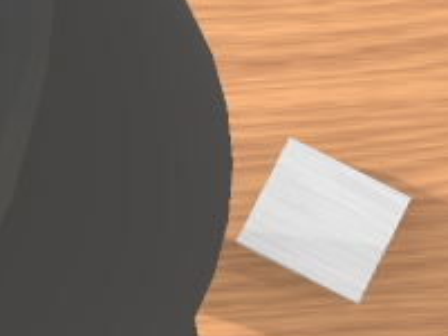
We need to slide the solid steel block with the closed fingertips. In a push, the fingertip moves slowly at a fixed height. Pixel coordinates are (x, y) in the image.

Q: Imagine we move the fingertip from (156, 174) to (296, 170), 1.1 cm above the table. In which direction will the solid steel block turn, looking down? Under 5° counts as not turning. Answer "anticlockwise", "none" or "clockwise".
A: clockwise
